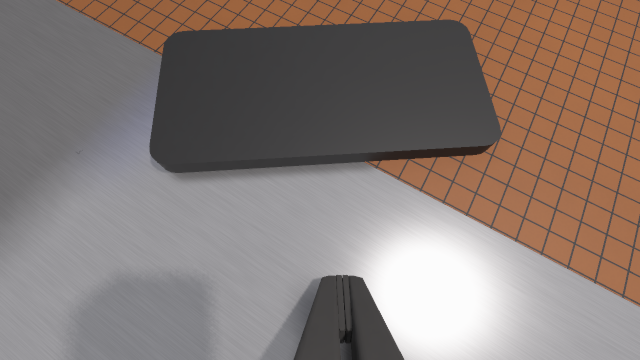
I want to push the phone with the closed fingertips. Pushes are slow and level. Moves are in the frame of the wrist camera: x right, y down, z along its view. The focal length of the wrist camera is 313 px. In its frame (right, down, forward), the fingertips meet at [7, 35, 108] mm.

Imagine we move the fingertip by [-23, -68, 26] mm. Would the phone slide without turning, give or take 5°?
No.

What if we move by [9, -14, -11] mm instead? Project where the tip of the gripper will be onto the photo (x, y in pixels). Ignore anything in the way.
[372, 248]

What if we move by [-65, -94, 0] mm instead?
[153, 9]
